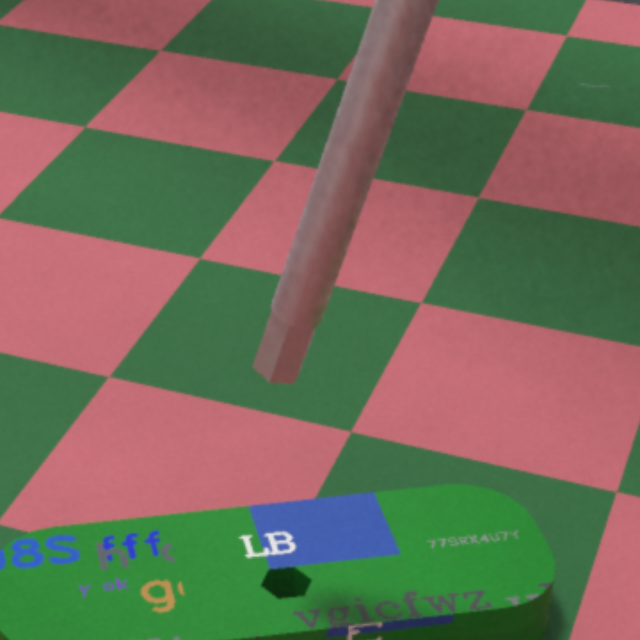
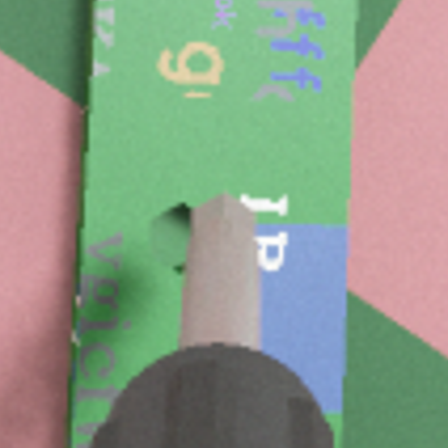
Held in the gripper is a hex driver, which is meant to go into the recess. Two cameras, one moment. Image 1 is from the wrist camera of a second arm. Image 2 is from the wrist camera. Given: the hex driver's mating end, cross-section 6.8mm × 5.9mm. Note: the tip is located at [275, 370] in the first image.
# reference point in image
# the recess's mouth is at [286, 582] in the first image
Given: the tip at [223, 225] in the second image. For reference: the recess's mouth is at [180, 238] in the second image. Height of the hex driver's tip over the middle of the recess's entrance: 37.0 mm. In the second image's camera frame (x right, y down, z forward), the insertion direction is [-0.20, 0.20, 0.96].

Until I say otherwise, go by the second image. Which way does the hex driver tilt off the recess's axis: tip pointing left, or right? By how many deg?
right, 7°

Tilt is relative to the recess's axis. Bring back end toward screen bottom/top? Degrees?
Toward screen top, 12°

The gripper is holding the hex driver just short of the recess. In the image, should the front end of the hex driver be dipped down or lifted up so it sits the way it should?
down

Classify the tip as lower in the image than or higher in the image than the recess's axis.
higher

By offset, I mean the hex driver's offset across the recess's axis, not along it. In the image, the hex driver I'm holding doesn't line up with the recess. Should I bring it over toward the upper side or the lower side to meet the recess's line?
lower
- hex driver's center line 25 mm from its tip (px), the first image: [329, 218]
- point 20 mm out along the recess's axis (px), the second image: [201, 246]
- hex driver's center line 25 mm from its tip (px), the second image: [220, 300]
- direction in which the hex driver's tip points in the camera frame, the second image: [-0.07, -0.01, 1.00]
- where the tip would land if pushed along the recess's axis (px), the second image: [182, 212]
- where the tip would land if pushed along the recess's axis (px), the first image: [267, 584]

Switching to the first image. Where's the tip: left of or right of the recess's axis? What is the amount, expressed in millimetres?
left, 2.7 mm

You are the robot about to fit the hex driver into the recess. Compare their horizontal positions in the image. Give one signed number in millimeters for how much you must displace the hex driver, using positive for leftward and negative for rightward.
-2.7 mm

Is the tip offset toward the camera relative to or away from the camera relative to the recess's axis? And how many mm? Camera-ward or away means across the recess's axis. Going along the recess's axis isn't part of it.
toward, 0.5 mm
